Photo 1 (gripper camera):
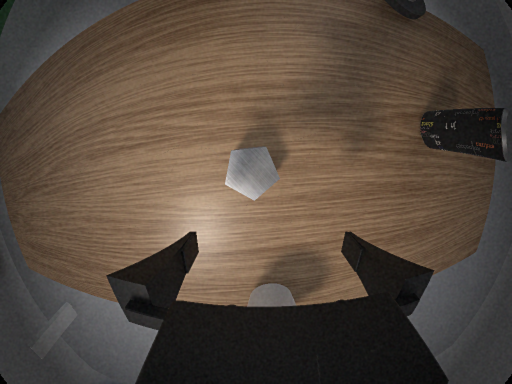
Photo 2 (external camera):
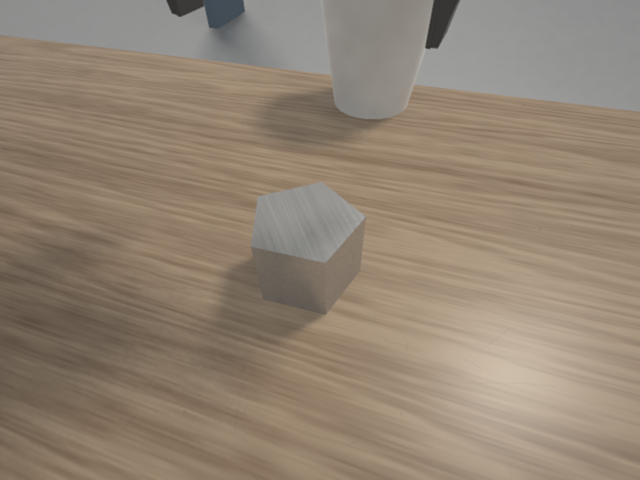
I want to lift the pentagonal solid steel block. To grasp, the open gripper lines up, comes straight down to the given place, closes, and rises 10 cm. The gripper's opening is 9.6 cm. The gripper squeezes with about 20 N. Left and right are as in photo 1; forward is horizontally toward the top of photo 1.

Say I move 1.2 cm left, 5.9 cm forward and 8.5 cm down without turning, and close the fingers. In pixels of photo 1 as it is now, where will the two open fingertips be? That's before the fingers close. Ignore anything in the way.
[206, 145] and [303, 146]

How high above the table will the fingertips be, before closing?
1.4 cm

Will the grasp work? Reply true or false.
true

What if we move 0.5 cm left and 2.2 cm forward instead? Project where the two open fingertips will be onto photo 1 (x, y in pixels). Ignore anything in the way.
[186, 209] and [341, 210]

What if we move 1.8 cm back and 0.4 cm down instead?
[202, 260] and [336, 259]

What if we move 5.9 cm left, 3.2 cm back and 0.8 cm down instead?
[140, 264] and [254, 276]

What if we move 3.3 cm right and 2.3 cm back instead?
[249, 271] and [374, 263]

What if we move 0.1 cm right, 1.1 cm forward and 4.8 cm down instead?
[213, 203] and [324, 204]

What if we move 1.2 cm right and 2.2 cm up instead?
[207, 262] and [372, 257]

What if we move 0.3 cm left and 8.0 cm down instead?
[217, 203] and [310, 204]

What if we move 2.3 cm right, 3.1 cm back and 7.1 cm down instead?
[242, 235] and [332, 234]
